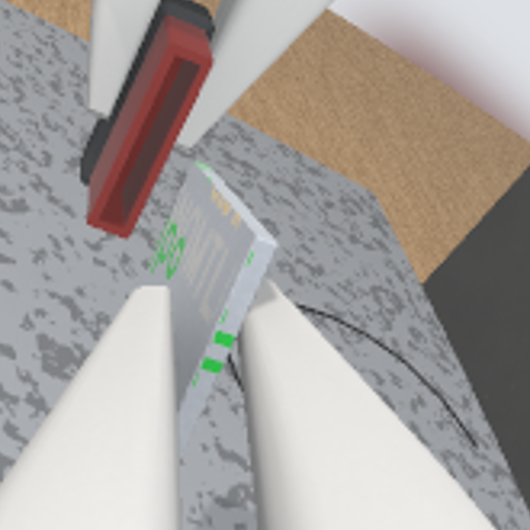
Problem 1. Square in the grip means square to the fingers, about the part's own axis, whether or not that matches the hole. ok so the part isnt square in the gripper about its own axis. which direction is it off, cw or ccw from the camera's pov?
cw
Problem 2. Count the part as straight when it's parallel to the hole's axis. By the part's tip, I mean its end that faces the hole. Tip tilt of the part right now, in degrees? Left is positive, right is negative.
+6°
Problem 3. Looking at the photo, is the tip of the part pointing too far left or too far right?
It's pointing too far left.
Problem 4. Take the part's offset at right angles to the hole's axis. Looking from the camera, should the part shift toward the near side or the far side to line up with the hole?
Near side
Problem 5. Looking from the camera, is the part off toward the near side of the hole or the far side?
Far side
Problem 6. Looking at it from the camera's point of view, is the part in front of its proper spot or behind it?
behind
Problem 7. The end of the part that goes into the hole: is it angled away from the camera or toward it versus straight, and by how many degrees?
Away from the camera, 12°
